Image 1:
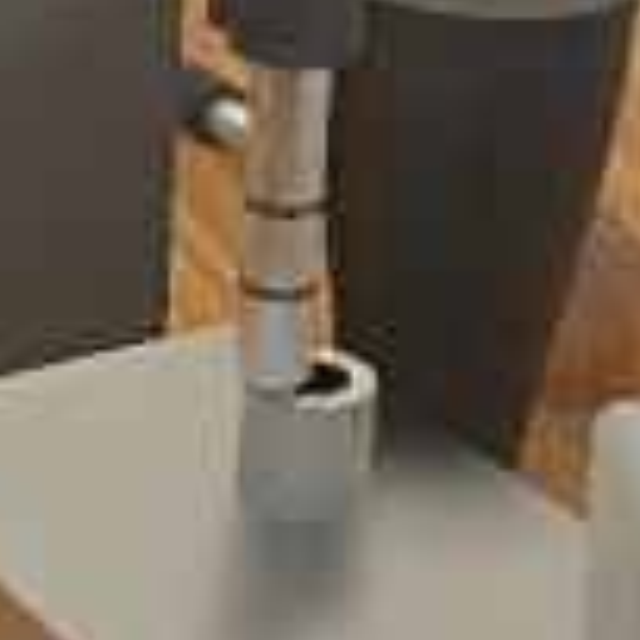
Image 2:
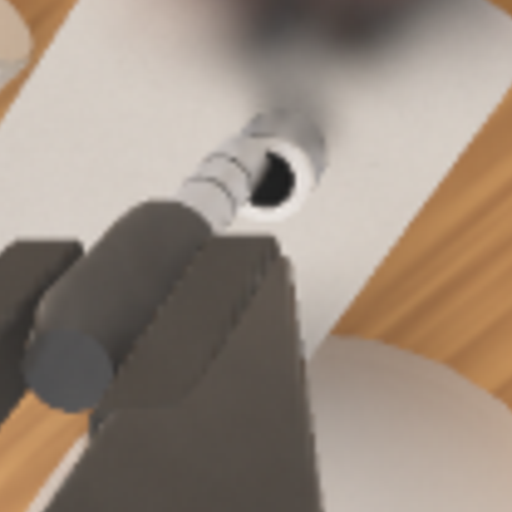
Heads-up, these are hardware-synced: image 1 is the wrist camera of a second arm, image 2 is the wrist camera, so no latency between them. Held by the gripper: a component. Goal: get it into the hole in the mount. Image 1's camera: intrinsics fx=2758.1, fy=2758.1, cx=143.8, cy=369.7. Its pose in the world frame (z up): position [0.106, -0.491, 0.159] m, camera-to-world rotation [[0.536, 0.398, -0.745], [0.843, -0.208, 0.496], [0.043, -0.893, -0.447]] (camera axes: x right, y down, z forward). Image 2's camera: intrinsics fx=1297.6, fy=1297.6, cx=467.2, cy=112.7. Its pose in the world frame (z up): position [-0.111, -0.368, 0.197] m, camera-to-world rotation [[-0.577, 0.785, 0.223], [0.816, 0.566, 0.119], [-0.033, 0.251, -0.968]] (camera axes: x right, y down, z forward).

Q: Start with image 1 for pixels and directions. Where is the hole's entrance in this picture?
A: (309, 377)
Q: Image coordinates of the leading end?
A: (271, 381)
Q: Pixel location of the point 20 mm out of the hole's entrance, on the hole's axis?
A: (326, 156)
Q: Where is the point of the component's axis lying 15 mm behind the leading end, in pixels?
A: (281, 218)
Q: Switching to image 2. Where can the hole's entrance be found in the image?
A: (265, 179)
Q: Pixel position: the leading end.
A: (242, 159)
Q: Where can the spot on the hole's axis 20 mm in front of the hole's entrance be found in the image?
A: (228, 239)
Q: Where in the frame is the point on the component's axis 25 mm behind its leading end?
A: (180, 234)
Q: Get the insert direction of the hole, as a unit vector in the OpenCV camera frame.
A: [0.03, -0.25, 0.97]
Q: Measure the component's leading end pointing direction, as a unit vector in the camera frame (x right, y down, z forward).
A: [0.07, -0.25, 0.97]
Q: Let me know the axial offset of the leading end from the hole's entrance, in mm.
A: 0.2
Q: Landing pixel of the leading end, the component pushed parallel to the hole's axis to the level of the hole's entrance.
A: (242, 158)
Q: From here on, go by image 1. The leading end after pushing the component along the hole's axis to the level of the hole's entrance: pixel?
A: (271, 383)
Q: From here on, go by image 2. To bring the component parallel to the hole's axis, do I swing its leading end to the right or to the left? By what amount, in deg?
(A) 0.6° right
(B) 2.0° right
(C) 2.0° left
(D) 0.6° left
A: C
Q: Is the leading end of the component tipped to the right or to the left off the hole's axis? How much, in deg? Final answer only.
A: 2.0° right
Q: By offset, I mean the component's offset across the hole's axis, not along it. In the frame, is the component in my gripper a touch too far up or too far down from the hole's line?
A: up
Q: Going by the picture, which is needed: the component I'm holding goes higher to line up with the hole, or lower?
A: lower
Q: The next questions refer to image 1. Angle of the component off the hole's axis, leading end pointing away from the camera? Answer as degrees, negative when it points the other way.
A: 2.0
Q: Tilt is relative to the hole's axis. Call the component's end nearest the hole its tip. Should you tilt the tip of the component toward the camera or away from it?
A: toward
